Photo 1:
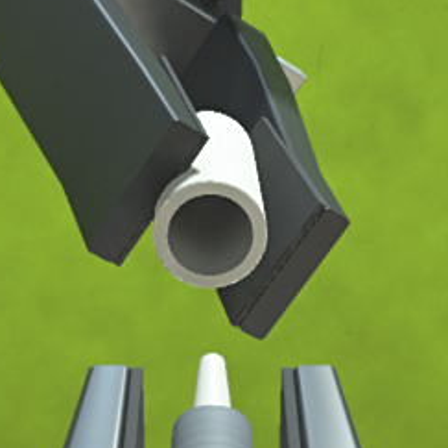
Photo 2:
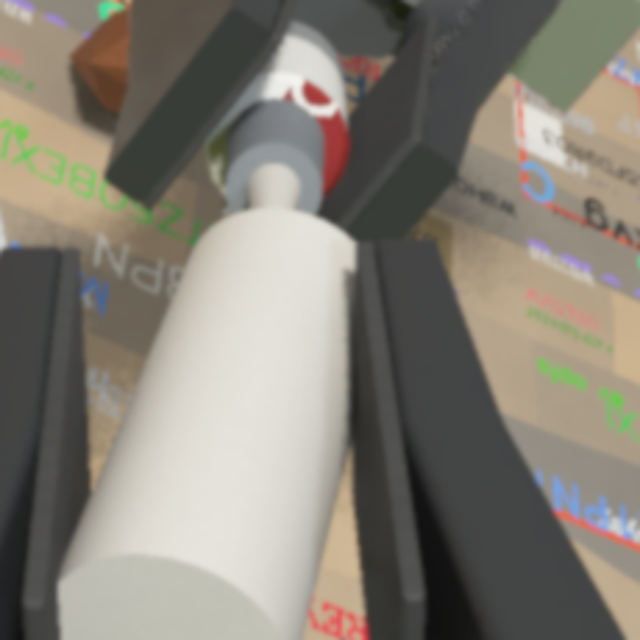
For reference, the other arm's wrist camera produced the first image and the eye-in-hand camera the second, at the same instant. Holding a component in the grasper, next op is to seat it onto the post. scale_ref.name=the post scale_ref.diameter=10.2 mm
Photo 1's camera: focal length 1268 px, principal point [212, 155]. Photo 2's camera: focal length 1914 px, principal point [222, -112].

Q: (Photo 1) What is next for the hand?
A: Swing the component's tail end 20° nearer to the camera, pivoting on its leading end. Move the component 0.17 cm further from the camera. Then push it straight on.
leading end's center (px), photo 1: [210, 235]
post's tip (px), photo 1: [212, 363]
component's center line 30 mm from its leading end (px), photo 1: [206, 171]
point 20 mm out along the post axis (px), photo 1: [212, 256]
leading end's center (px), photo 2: [283, 292]
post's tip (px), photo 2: [272, 223]
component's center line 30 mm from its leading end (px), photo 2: [194, 565]
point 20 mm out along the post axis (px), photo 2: [268, 297]
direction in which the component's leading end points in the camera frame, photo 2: [0.22, -0.39, 0.89]
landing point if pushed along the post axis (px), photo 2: [285, 210]
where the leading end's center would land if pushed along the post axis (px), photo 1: [210, 352]
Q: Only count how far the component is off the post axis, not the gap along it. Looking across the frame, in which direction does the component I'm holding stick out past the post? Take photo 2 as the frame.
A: To the right.
